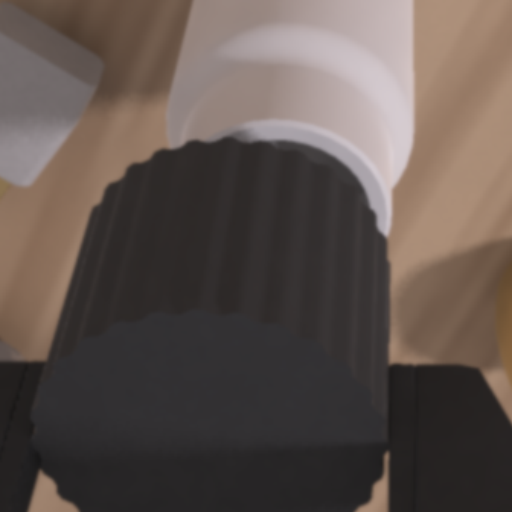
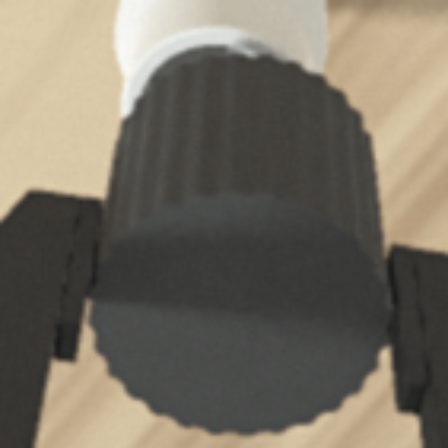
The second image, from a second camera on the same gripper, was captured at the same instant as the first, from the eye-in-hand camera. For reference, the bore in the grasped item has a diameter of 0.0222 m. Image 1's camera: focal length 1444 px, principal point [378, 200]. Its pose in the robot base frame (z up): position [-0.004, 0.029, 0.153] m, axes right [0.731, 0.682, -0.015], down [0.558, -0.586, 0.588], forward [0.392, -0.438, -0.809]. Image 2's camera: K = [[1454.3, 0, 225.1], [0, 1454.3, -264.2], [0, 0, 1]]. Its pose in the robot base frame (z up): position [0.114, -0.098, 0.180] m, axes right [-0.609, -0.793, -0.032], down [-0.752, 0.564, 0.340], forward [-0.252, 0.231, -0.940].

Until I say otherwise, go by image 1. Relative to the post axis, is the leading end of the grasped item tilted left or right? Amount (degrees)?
0 degrees
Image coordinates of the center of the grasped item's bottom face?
[237, 264]
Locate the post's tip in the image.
[279, 215]
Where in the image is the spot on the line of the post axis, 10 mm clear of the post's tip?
[272, 282]
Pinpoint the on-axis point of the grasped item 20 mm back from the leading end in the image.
[213, 424]
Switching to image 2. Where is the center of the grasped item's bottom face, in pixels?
[244, 165]
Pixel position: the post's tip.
[216, 112]
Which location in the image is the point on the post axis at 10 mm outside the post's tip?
[213, 169]
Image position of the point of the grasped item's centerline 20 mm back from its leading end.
[239, 301]
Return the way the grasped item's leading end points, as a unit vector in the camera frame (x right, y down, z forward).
[0.03, -0.34, 0.94]
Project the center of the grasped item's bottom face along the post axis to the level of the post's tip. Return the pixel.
[245, 120]
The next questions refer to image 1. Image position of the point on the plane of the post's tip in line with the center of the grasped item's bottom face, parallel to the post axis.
[245, 211]
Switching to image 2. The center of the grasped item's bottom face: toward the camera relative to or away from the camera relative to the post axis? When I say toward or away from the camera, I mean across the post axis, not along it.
Away
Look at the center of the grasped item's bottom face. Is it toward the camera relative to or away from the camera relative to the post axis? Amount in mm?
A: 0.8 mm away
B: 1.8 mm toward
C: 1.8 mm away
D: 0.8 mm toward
A
